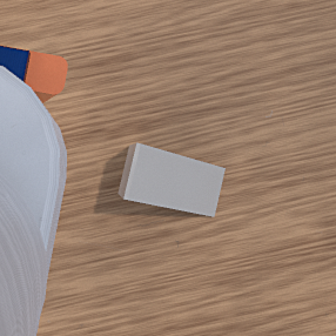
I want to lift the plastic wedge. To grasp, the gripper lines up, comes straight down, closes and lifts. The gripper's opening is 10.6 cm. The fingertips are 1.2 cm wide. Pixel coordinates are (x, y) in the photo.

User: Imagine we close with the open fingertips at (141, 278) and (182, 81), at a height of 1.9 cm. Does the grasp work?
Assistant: Yes
